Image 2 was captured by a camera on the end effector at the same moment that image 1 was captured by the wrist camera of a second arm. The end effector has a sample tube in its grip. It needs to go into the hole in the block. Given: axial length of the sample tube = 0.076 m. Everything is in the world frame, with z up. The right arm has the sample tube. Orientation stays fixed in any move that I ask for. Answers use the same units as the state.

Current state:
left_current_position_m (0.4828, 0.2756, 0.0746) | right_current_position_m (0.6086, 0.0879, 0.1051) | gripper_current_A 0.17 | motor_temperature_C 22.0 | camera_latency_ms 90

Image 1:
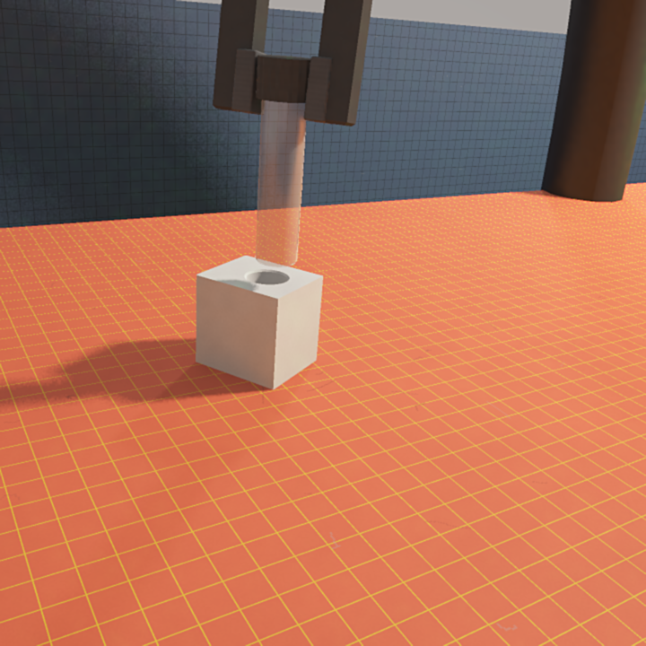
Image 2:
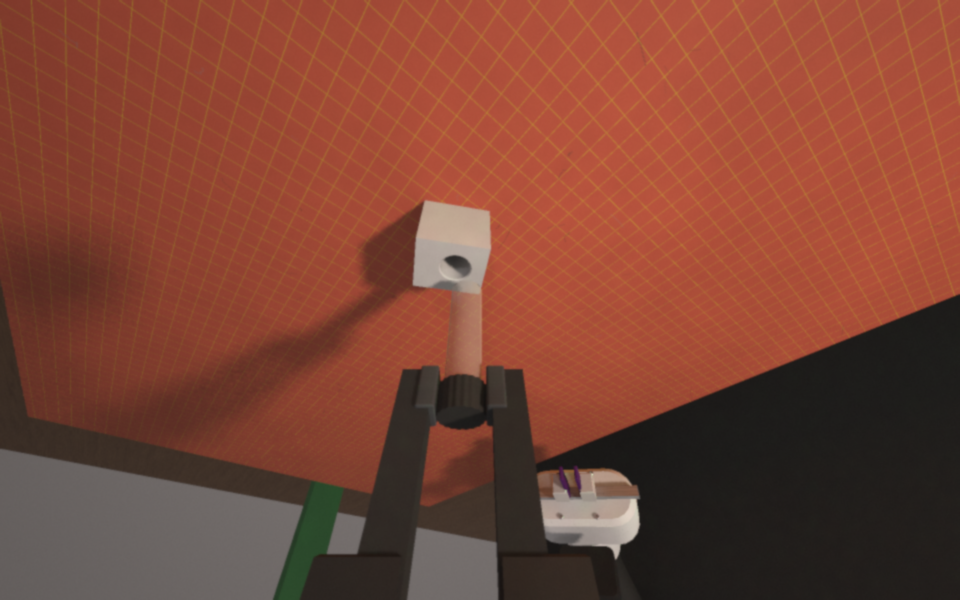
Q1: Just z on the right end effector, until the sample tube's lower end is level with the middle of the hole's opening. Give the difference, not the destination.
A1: (0.0000, 0.0000, -0.0102)

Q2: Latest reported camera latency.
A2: 90 ms

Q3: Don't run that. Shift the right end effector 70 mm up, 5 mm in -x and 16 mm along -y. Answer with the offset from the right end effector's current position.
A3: (-0.0050, -0.0160, 0.0700)
